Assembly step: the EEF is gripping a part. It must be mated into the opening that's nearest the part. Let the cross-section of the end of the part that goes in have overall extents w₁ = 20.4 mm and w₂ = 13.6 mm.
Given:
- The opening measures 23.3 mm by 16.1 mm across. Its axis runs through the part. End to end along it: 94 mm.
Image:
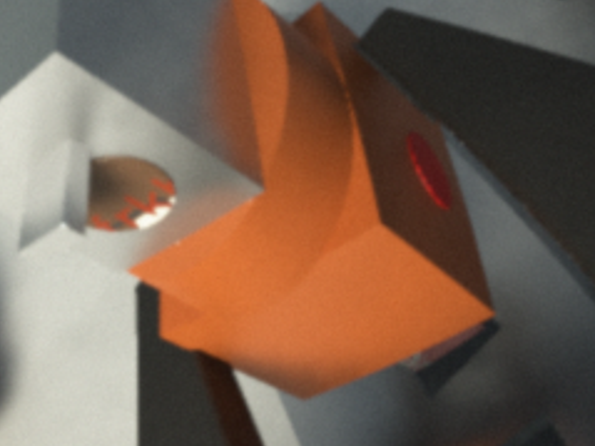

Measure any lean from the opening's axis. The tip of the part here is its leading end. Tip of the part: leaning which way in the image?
Right
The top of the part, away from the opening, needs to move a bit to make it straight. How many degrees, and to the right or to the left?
10° to the right
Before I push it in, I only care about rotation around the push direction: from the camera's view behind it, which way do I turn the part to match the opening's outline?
Counterclockwise
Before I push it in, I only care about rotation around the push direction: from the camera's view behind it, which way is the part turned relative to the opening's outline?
Clockwise
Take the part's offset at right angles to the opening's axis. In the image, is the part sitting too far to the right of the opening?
Yes
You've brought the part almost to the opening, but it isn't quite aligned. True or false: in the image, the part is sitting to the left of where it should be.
False
